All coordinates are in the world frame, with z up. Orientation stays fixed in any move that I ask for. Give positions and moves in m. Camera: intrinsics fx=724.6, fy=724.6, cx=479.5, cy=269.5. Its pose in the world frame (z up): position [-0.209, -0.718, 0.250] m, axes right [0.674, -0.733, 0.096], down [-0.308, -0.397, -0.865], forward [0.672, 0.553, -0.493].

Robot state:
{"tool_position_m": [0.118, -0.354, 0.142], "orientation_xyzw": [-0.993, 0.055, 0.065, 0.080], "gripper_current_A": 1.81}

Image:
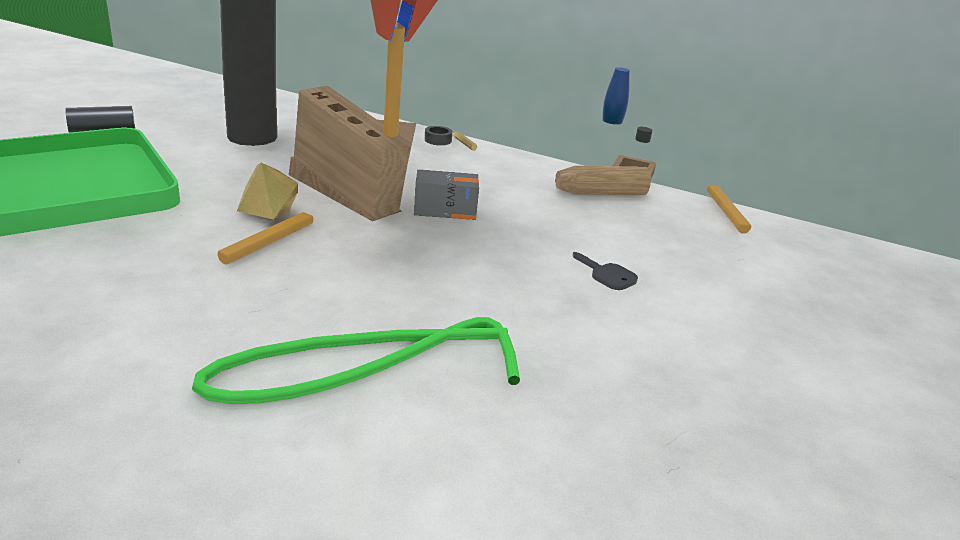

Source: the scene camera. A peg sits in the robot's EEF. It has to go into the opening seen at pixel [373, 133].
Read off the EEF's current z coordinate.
0.142 m

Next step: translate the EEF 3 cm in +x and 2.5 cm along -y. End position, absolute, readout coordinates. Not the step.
[0.148, -0.379, 0.142]
